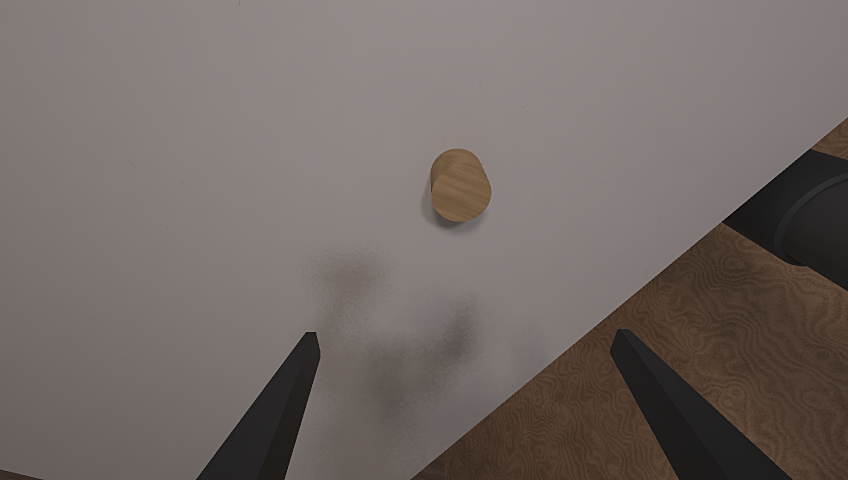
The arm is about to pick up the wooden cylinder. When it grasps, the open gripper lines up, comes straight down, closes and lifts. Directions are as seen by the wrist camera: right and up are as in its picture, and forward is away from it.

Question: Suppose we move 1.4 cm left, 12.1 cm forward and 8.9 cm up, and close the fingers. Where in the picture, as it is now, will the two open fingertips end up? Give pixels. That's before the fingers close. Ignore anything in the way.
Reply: (350, 166) and (500, 165)

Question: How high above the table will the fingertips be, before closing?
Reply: 3.3 cm

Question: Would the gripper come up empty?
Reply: Yes

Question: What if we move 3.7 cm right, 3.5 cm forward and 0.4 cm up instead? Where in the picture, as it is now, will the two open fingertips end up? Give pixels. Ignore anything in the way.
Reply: (422, 311) and (653, 308)

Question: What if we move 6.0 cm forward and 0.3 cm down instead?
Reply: (352, 315) and (552, 313)

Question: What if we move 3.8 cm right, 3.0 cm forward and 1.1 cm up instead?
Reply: (425, 299) and (663, 296)

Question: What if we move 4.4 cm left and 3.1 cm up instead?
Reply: (194, 255) and (489, 252)

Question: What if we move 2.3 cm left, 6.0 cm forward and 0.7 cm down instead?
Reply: (309, 322) and (509, 320)

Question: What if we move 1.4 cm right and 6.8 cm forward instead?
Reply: (380, 306) and (571, 304)

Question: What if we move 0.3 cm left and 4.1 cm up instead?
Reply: (309, 229) and (604, 226)

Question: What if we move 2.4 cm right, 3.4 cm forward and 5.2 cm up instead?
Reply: (394, 206) and (627, 203)
